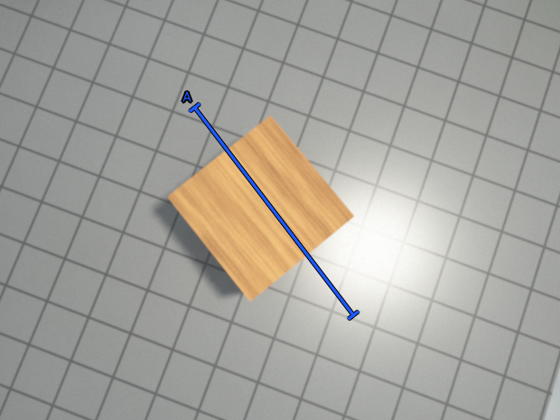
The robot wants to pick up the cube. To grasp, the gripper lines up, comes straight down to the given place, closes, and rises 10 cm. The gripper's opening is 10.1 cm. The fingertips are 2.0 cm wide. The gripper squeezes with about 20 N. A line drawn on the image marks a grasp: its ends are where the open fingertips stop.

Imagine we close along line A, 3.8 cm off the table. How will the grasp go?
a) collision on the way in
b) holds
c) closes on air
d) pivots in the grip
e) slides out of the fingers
b
